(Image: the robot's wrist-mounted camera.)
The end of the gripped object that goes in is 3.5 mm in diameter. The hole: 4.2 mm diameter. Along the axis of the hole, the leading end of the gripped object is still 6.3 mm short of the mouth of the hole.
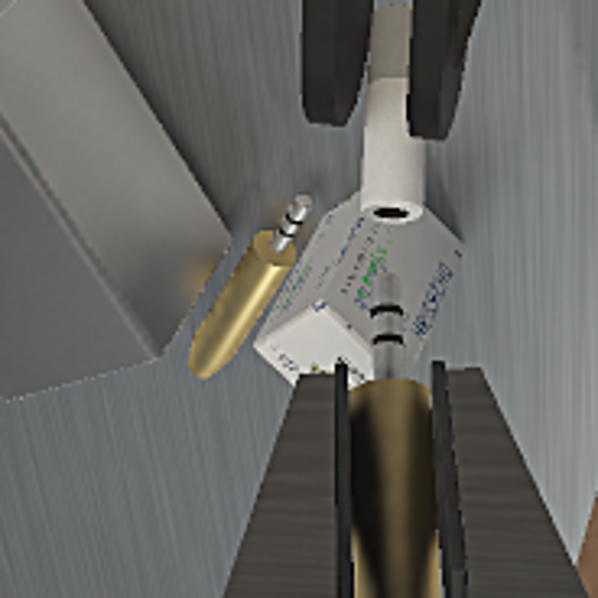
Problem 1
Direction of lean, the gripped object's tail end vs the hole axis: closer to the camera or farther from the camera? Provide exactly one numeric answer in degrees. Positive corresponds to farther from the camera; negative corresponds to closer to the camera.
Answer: -9

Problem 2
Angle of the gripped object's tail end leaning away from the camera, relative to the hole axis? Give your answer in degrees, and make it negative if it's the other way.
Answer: -9

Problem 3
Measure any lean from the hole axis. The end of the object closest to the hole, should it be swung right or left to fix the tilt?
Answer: It should be swung right.

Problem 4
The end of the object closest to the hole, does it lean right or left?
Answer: It leans left.

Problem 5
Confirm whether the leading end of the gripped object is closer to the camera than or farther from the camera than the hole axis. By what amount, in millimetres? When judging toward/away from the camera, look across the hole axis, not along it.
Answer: 4 mm farther

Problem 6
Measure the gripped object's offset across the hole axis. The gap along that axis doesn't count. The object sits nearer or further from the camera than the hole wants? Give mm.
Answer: Further, 4 mm.
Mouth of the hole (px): (391, 213)
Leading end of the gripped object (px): (385, 276)
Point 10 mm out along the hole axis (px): (387, 299)
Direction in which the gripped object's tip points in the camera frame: [-0.03, -0.88, 0.47]
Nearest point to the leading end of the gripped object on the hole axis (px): (389, 267)
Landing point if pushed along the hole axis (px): (387, 223)
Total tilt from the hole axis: 10 degrees
